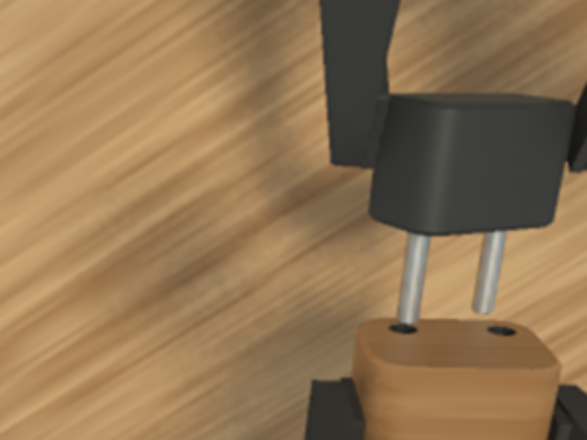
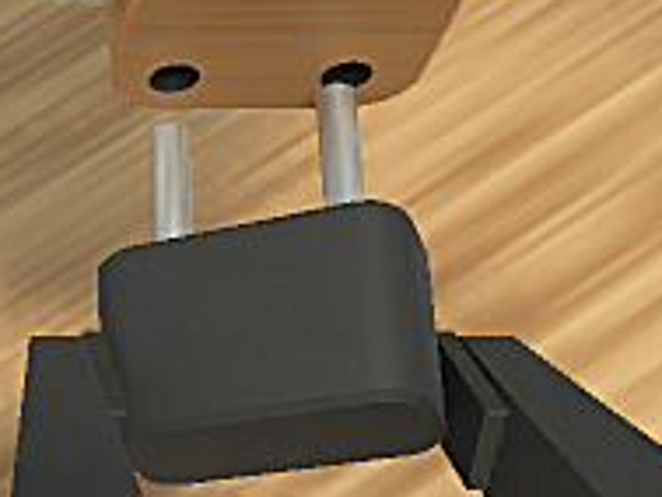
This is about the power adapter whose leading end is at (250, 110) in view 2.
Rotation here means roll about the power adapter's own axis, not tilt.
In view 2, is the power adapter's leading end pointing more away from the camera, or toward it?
Away
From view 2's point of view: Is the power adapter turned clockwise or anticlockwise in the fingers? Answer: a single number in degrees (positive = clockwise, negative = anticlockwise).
-29
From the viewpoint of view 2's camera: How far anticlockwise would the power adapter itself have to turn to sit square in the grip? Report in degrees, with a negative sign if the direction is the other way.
-29
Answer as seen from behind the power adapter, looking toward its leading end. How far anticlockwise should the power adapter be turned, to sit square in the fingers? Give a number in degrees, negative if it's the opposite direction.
-29
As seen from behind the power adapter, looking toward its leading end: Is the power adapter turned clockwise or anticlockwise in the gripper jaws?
Anticlockwise
